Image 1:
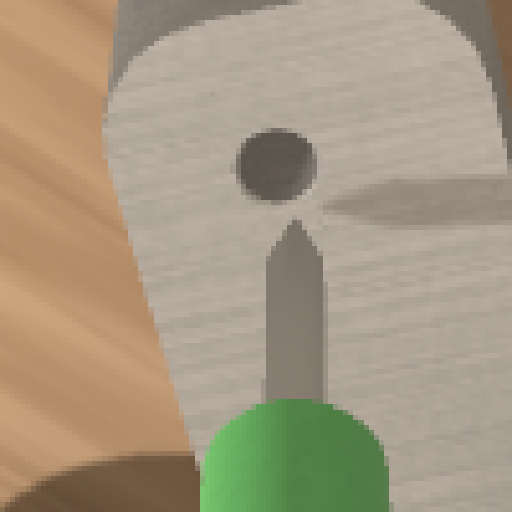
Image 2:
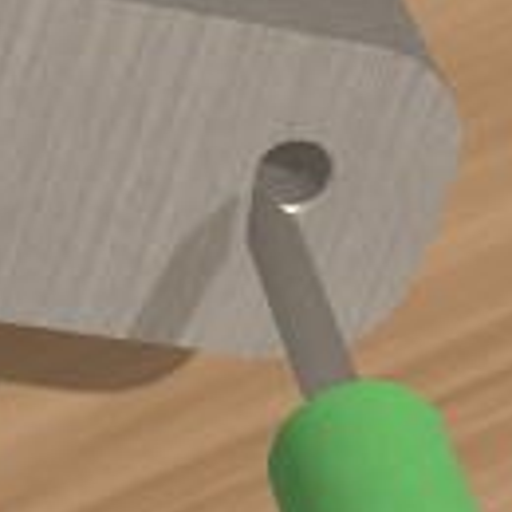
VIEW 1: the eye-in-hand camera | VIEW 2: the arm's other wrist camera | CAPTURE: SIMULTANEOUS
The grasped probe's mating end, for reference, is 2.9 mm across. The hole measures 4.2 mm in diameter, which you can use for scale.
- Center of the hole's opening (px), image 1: (277, 168)
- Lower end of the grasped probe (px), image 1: (295, 222)
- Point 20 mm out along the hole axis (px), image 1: (275, 368)
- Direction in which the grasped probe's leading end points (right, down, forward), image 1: [0.00, -0.53, 0.85]
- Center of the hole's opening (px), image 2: (294, 176)
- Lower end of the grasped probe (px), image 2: (256, 190)
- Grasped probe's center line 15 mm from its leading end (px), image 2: (316, 350)
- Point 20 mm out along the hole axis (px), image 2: (383, 391)
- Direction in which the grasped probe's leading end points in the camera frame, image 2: [-0.26, -0.47, 0.84]
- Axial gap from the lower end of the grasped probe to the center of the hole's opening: 1.7 mm
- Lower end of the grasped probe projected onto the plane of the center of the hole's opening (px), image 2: (249, 174)
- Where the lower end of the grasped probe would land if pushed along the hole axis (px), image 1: (295, 207)

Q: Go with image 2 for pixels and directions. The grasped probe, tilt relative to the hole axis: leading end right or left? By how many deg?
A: 0.5 degrees right

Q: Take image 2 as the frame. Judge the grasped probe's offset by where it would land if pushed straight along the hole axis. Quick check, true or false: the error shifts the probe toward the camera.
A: True

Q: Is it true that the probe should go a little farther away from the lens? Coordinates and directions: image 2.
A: Yes

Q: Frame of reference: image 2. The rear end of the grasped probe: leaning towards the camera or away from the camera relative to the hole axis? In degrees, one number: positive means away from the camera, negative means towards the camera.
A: -0.5

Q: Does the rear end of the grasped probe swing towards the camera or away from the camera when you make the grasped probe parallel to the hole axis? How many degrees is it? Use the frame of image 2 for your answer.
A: 0.5 degrees away
